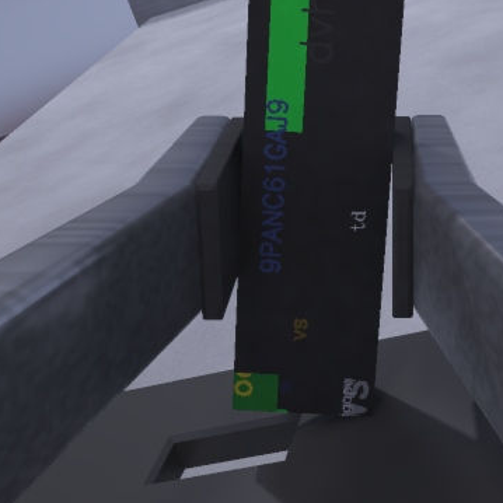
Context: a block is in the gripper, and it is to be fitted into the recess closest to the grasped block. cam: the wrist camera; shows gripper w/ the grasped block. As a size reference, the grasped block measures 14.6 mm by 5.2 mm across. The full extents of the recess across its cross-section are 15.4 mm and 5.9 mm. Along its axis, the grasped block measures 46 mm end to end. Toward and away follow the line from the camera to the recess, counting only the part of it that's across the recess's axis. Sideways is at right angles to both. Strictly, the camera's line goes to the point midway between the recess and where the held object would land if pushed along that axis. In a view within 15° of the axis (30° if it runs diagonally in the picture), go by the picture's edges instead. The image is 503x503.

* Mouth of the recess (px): [224, 447]
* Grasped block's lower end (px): [305, 397]
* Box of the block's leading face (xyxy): [232, 378, 373, 417]
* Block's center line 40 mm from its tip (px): [326, 37]
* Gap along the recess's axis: 3 mm
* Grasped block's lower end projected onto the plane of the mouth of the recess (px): [313, 419]
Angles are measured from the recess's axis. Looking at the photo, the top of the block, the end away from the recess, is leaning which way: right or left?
right
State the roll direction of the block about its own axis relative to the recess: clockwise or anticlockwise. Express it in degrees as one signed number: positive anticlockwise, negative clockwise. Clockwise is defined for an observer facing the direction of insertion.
8.8
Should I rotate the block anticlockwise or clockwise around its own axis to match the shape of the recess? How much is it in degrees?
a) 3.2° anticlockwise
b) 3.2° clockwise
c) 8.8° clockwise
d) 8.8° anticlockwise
c
